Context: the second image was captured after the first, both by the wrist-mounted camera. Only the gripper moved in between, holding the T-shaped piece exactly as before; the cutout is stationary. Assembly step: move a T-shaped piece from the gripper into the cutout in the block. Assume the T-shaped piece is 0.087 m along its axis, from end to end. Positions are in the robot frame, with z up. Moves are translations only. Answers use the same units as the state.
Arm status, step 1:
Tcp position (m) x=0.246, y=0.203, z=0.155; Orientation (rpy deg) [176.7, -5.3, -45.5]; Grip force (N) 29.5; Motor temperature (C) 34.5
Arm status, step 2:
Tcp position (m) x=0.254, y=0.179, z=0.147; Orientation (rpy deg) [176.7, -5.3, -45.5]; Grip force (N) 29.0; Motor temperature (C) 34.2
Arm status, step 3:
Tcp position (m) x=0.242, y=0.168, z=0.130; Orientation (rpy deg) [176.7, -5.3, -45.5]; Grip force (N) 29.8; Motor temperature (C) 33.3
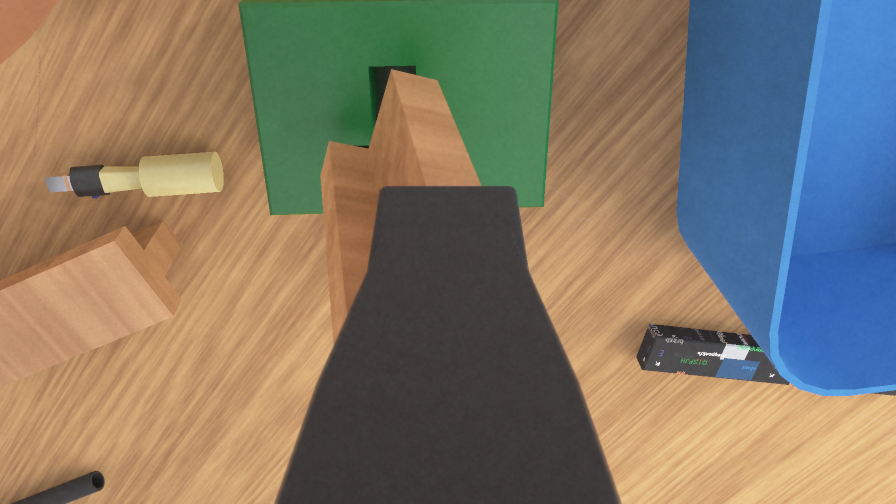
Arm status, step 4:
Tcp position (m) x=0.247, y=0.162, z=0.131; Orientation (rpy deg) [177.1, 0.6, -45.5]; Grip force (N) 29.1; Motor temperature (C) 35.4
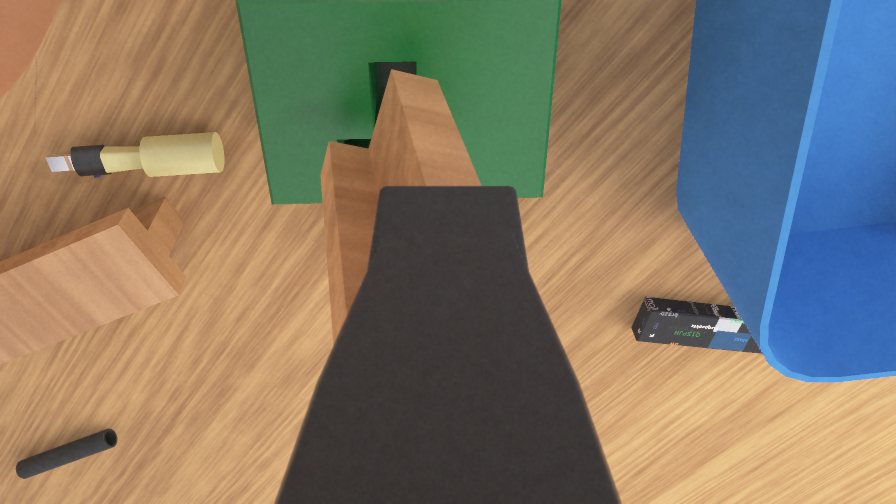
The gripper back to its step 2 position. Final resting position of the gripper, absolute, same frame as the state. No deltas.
x=0.254, y=0.179, z=0.147
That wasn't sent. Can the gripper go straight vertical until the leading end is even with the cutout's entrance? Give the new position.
x=0.247, y=0.162, z=0.116
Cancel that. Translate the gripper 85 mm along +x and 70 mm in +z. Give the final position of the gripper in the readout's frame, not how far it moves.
x=0.332, y=0.162, z=0.201
